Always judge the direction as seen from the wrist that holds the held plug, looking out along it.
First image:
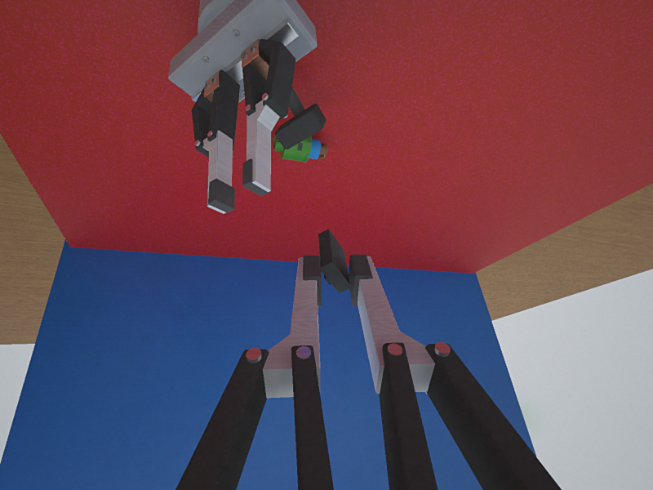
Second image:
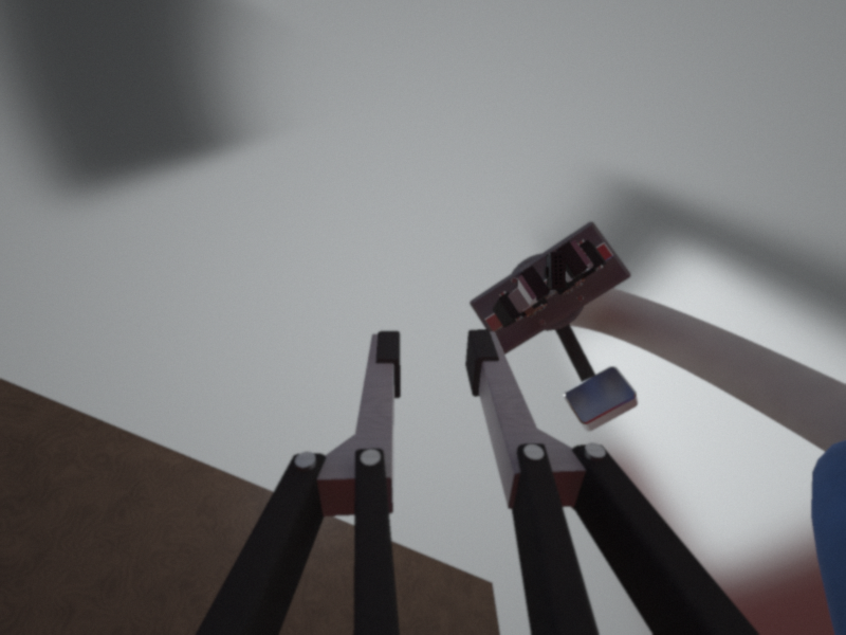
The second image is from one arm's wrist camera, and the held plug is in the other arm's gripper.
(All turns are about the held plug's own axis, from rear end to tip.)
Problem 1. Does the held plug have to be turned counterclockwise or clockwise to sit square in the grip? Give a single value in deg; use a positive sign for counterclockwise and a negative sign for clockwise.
-31
